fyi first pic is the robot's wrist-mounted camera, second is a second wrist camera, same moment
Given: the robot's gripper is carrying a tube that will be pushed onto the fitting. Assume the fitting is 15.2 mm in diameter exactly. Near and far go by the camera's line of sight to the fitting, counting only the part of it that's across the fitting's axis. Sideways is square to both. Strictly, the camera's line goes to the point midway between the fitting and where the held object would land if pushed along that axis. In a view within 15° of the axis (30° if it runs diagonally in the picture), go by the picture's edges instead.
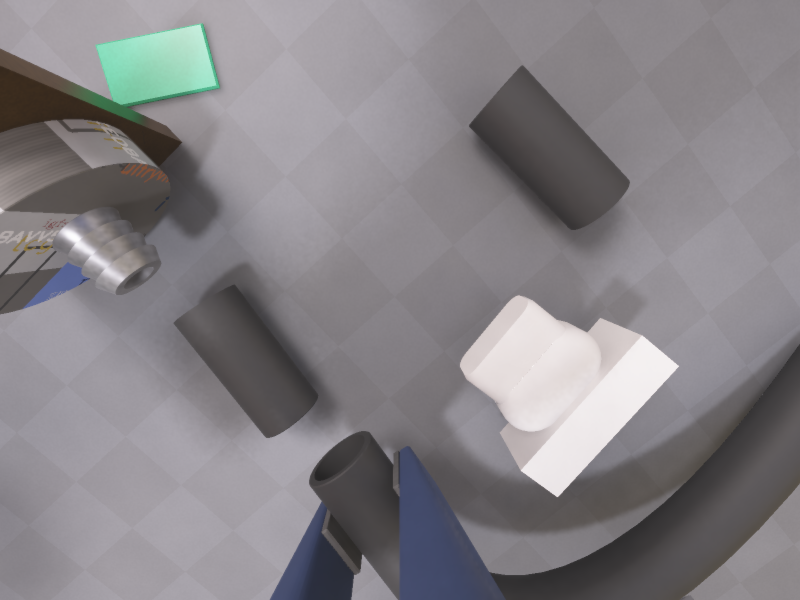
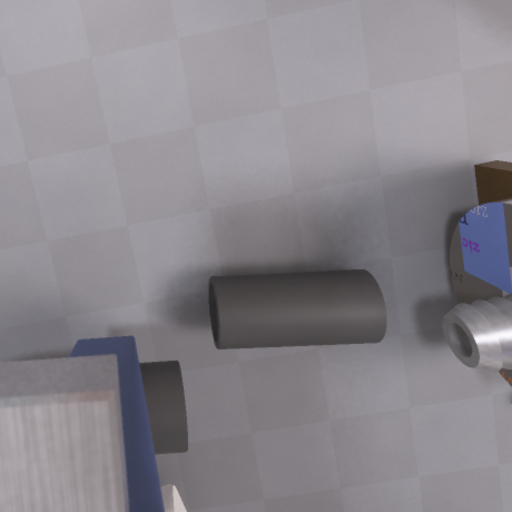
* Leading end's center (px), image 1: (339, 456)
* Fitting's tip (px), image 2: (459, 339)
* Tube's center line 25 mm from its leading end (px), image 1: (393, 529)
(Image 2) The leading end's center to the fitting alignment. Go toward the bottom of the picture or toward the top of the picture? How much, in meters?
Up, 0.0028 m
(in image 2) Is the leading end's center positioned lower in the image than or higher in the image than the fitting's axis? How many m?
Lower, 0.0028 m
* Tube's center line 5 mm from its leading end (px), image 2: (161, 405)
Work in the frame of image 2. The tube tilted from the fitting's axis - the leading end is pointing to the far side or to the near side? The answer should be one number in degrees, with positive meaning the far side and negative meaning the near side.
+7
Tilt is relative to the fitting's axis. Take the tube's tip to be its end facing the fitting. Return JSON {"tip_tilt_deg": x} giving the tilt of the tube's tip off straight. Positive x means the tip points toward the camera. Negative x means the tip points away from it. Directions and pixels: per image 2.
{"tip_tilt_deg": -7}
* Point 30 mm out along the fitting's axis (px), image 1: (233, 366)
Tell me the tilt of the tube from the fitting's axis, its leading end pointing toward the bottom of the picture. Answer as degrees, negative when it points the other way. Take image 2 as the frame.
+6
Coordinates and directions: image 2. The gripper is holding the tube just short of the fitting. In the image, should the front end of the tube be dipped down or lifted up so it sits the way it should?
up
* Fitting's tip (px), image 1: (139, 277)
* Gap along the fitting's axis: 0.0652 m
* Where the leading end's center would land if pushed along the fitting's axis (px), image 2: (465, 353)
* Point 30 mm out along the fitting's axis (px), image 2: (328, 364)
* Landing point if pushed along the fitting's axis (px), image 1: (142, 271)
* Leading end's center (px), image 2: (182, 404)
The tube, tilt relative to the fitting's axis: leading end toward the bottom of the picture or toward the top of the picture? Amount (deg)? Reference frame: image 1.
Up, 9°
